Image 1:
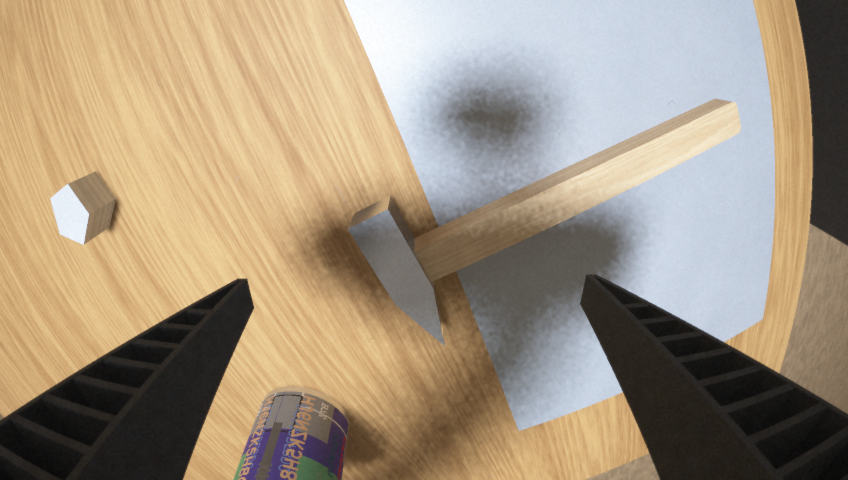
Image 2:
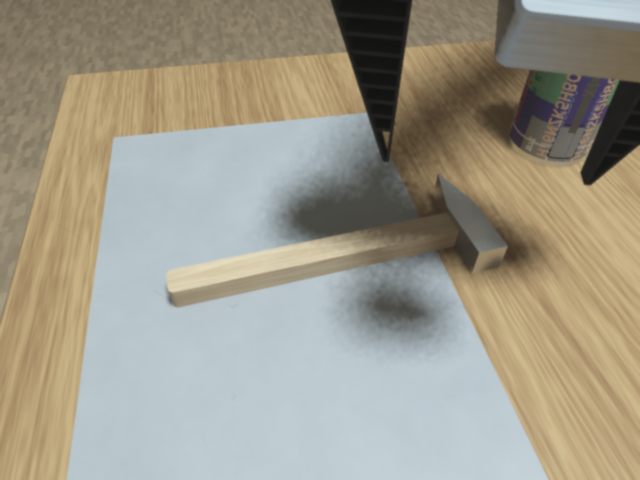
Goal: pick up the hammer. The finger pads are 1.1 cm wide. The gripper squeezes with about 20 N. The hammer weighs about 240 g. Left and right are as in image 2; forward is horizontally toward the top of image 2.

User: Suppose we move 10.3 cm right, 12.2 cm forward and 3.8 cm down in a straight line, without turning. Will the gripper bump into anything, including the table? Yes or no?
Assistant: No
